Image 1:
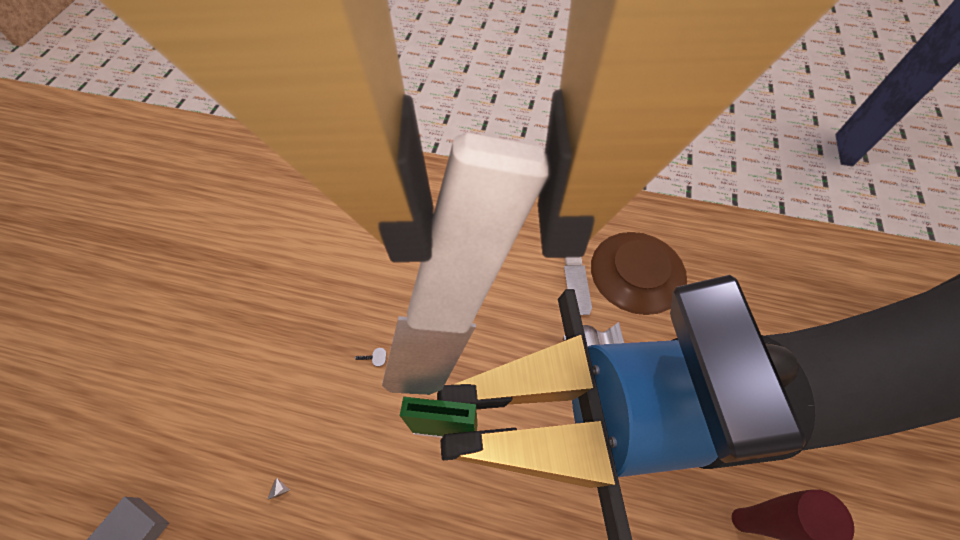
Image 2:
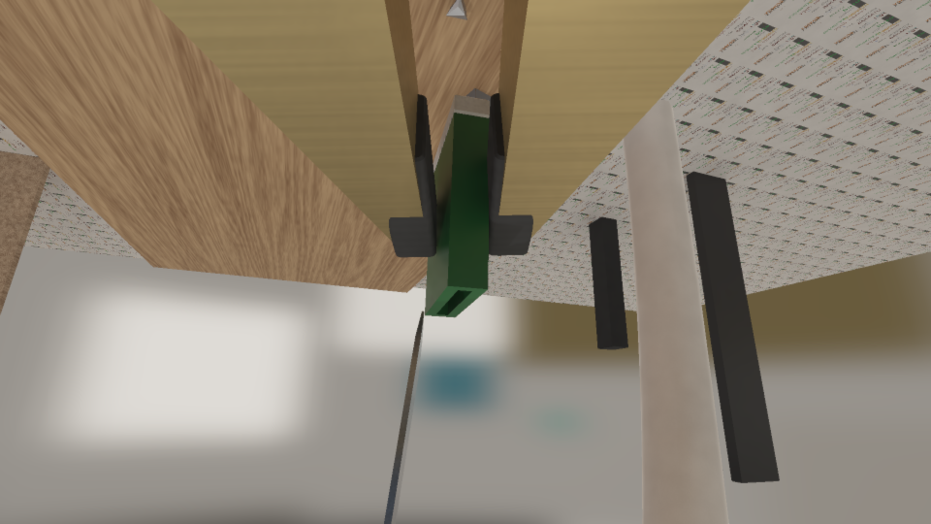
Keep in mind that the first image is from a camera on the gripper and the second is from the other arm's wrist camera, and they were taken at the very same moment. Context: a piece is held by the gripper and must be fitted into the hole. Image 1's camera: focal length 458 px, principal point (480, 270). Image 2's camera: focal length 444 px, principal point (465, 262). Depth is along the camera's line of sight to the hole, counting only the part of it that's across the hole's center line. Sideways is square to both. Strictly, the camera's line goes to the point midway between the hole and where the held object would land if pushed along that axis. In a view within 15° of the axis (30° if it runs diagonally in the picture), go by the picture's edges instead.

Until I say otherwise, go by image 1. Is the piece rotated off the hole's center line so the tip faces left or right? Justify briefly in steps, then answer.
Tip at (409, 393)
50 mm back along its center line: (429, 342)
If it were straight, that would be at (388, 354)
The difference has a component of 42.8 px right
At about 3.01 px/mm, that's 42.8 / 3.01 = 14.2 mm
Its back end leans asin(14.2 / 50) = 16° that way, so its tip points left
Answer: left

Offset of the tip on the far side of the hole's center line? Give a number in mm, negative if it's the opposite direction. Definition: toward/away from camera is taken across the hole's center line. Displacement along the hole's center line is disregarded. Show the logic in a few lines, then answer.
Image 1: tip at (409, 393), hole at (437, 410)
Image 2: tip at (422, 326), hole at (452, 304)
Let g be the gap along the axis, d the offset away from image 1's camera, and s the offset to the right in image 1
s ≈ -7.4 mm
In image 1 it looks 11.4 mm out along the axis: 0.24 g + 0.97 d + 0.07 s = 11.4
In image 2 it looks 5.8 mm out along the axis: 0.98 g + 0.09 d - 0.19 s = 5.8
Solving: g = 3.4 mm, d = 11.4 mm
Answer: 11.4

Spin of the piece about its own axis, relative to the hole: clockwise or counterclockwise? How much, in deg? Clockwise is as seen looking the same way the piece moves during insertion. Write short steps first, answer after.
Across its tip, its midline runs from (390, 391) to (429, 394)
Matched to the hole, that would run from (390, 389) to (429, 396)
So it's rolled about 8° counterclockwise
Answer: counterclockwise, 8°
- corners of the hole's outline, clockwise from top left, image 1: (407, 403), (469, 409), (468, 417), (406, 410)
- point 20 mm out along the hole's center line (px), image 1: (433, 398)
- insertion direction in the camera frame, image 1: [0.01, 0.49, 0.87]
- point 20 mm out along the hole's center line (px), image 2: (448, 394)
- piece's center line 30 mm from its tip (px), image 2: (401, 453)
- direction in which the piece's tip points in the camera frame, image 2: [0.09, -0.82, 0.56]
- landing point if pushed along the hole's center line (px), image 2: (422, 313)
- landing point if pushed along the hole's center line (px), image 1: (411, 395)

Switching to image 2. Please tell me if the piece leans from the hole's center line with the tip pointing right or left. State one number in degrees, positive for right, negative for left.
5
